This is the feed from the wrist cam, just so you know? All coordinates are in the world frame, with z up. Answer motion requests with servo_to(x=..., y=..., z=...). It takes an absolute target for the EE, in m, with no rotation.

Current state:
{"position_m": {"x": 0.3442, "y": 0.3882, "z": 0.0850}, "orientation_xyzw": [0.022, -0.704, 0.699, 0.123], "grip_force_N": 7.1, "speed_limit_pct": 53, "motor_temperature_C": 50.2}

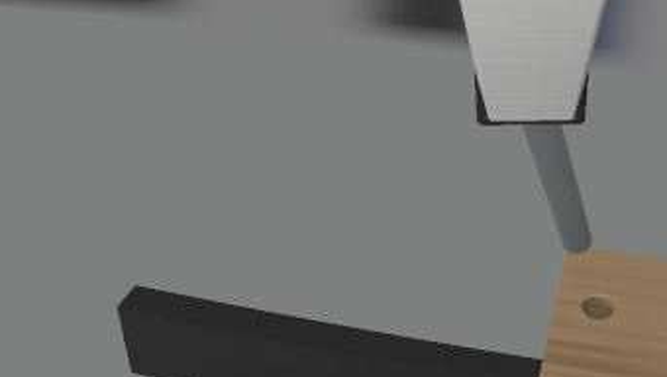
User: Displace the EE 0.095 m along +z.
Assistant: servo_to(x=0.3442, y=0.3882, z=0.1800)
